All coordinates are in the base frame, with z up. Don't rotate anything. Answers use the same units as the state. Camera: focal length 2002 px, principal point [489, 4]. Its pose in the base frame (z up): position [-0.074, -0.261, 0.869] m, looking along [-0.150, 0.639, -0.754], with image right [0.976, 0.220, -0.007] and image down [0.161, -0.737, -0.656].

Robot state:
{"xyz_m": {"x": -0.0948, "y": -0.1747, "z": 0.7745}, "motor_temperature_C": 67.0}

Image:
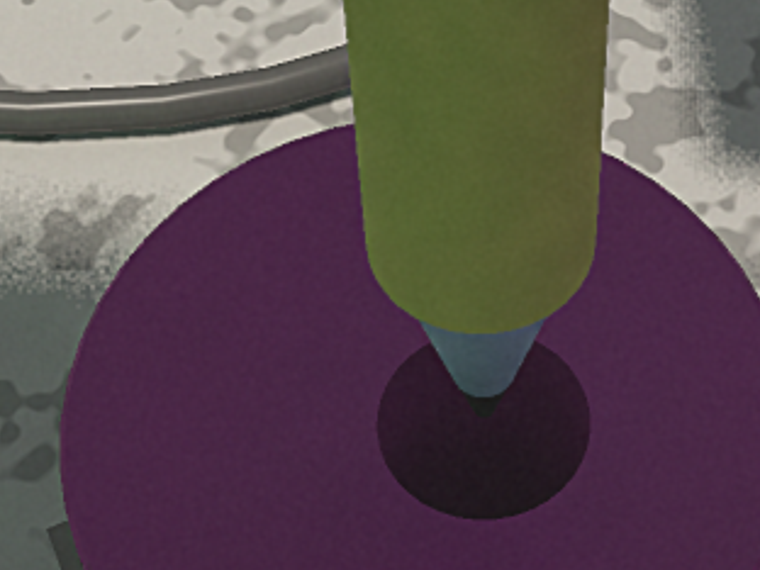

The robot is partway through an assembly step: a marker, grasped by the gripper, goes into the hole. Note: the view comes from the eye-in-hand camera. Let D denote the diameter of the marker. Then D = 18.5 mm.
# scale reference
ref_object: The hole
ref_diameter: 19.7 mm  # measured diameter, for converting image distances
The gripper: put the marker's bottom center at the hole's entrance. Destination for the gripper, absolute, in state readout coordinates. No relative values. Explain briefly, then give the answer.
Now at {"x": -0.0948, "y": -0.1747, "z": 0.7745}
Move by {"x": 0.0000, "y": -0.0002, "z": -0.0019}
x: -0.0948 + 0.0000 = -0.0948
y: -0.1747 - 0.0002 = -0.1749
z: 0.7745 - 0.0019 = 0.7726
Answer: {"x": -0.0948, "y": -0.1749, "z": 0.7726}
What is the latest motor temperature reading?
67.0 C
